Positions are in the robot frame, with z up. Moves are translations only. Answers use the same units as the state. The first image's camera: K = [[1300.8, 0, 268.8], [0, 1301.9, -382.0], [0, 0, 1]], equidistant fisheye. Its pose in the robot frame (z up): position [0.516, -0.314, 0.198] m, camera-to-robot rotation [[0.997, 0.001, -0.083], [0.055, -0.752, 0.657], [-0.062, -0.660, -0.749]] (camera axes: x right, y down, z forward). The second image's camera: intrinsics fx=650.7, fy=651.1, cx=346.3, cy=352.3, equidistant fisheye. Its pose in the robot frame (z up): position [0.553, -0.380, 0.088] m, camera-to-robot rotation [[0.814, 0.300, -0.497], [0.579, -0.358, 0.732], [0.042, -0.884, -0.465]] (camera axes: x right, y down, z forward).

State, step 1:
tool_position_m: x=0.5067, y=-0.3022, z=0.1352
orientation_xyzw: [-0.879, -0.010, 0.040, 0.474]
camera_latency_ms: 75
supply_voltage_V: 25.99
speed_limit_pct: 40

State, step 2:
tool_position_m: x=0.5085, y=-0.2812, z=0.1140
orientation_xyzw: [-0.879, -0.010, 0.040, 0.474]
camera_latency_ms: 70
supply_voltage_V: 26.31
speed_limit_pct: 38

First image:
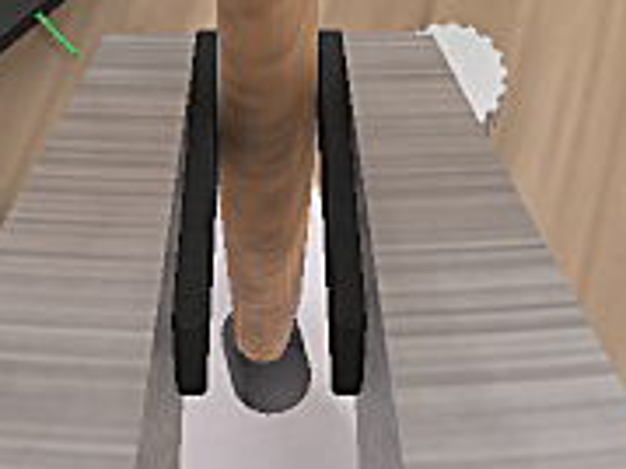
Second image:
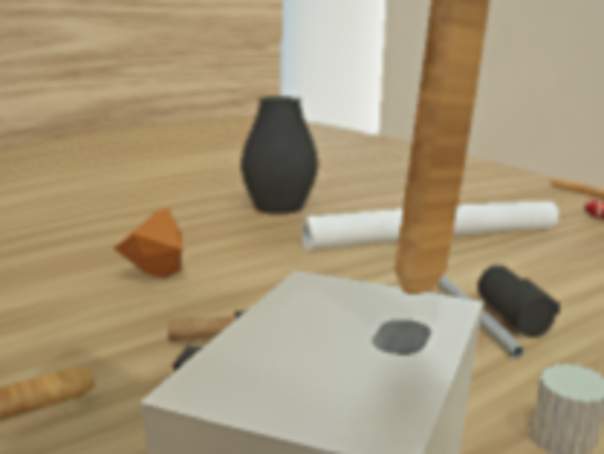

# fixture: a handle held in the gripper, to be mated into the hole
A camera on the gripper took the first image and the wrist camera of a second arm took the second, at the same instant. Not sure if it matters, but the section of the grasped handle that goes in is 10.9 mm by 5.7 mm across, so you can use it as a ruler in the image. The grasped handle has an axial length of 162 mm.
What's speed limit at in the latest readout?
38%

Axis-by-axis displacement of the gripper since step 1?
x=0.0018, y=0.0210, z=-0.0212

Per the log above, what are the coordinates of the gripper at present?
x=0.5085, y=-0.2812, z=0.1140

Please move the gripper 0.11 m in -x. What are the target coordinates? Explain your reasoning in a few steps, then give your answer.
Now at x=0.5085, y=-0.2812, z=0.1140
Move by x=-0.1100, y=0.0000, z=0.0000
x: 0.5085 - 0.1100 = 0.3985
y: -0.2812 + 0.0000 = -0.2812
z: 0.1140 + 0.0000 = 0.1140
=> x=0.3985, y=-0.2812, z=0.1140
